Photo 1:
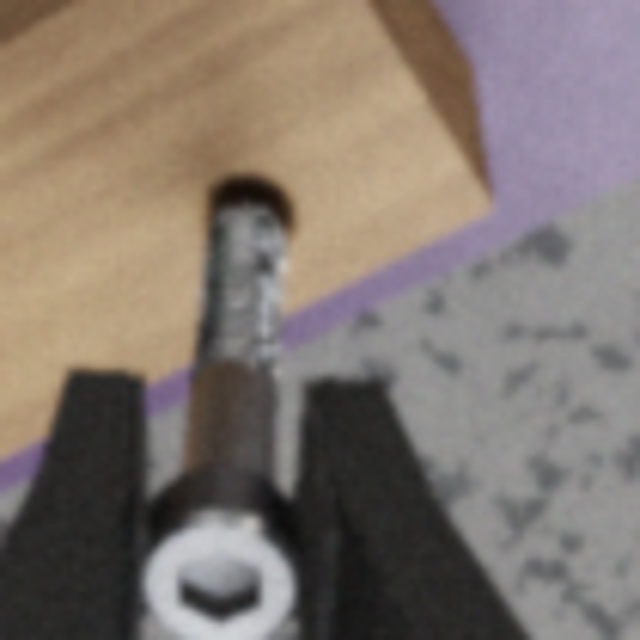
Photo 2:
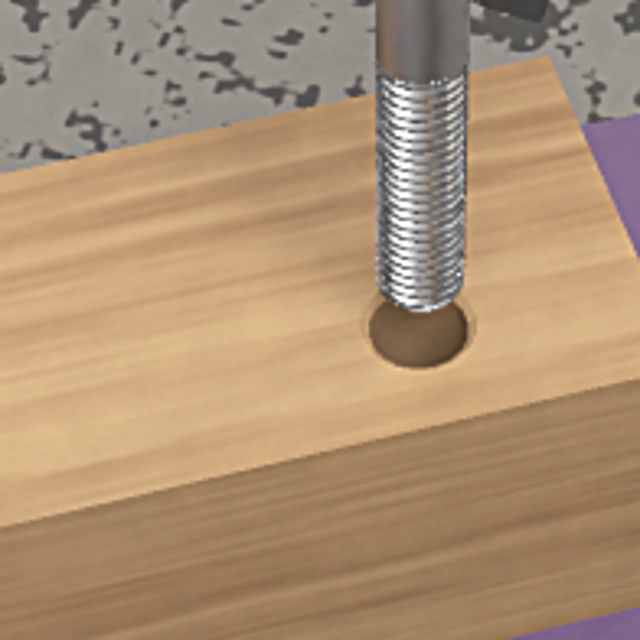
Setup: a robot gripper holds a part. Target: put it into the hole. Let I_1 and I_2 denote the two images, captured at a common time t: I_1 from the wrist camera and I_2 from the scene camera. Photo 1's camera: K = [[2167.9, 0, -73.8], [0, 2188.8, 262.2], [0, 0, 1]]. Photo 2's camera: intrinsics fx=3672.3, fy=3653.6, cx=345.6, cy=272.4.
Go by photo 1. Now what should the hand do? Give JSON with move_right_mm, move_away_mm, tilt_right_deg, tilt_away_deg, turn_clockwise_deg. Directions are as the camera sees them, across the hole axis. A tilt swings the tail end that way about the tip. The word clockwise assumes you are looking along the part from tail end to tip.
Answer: {"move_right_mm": 0.0, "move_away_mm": 0.4, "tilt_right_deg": 0, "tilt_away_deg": 0, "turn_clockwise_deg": 0}
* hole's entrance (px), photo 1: (247, 218)
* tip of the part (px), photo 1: (245, 241)
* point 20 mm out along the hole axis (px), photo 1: (240, 315)
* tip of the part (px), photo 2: (420, 279)
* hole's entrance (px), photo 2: (418, 324)
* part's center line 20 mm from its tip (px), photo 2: (421, 129)
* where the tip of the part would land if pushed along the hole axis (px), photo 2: (419, 321)
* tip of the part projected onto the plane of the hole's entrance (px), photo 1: (247, 214)

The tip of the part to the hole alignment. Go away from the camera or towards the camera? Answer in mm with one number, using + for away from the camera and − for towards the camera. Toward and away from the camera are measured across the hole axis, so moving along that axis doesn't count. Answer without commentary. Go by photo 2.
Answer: 0

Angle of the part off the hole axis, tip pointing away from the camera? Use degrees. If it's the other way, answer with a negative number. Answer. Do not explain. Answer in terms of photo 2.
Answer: 0
